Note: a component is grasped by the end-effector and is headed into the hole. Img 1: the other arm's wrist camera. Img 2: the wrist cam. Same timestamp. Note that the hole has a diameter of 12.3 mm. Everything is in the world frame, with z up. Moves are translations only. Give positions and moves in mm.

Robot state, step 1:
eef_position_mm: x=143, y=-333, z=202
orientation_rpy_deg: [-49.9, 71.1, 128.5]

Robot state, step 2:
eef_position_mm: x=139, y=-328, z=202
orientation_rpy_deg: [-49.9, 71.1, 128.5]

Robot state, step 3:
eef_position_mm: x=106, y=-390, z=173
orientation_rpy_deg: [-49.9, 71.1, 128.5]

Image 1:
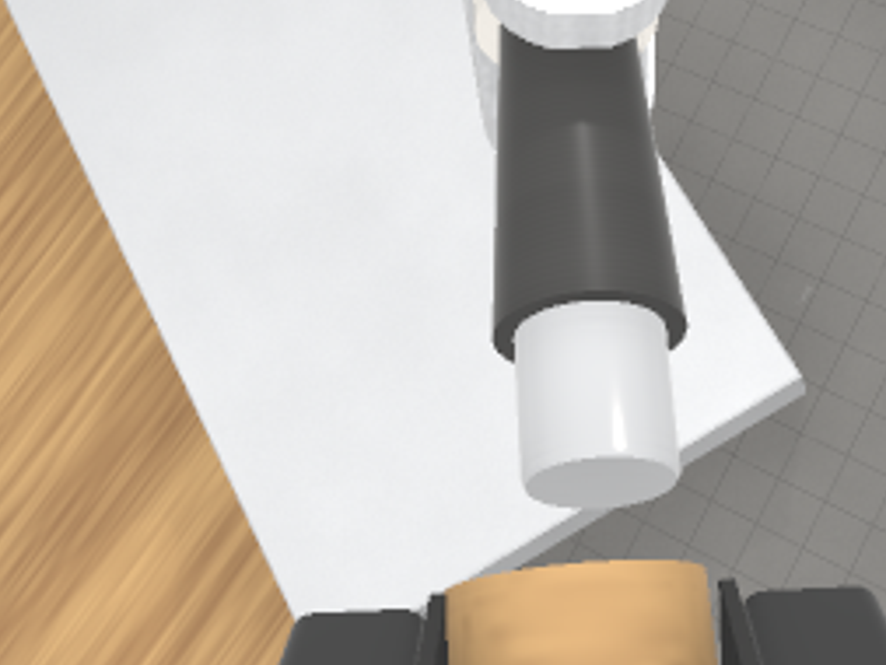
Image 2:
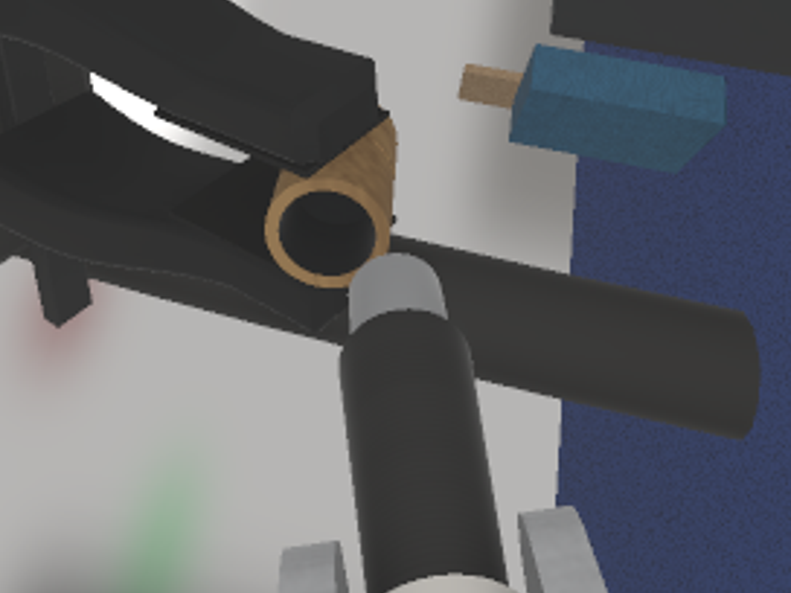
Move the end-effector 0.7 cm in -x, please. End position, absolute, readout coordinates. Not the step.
x=99, y=-390, z=173
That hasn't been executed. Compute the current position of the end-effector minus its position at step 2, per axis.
x=-33, y=-62, z=-29
